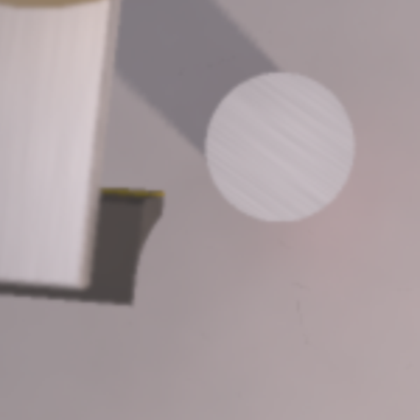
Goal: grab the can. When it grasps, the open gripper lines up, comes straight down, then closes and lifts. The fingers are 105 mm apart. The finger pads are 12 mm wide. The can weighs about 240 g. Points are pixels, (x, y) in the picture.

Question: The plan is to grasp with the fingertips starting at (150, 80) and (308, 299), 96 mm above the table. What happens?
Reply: It slips out as the fingers close.
